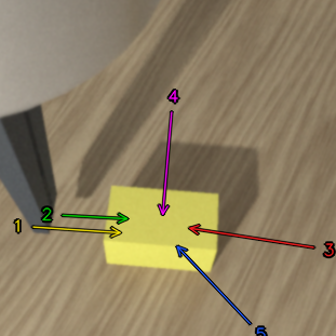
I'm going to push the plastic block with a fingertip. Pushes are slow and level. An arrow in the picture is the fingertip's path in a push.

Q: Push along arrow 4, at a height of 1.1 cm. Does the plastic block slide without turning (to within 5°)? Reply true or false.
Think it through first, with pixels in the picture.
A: The push goes from (171, 111) to (162, 214).
In the picture, it goes mostly down.
The center of mass is at (161, 229).
The push's line passes through the center of mass.
Pushing down, through the center of mass, slides it with almost no turn.
Answer: true
